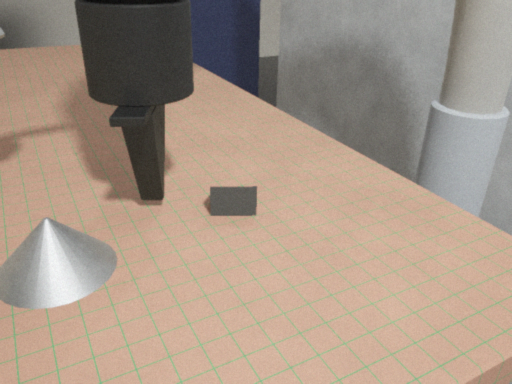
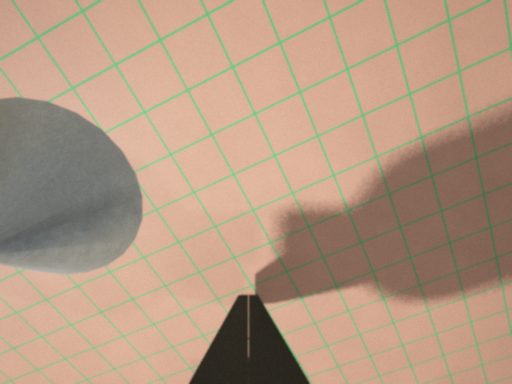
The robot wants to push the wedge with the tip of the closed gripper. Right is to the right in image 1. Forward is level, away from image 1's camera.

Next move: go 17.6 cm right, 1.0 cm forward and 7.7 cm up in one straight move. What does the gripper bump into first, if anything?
Nothing
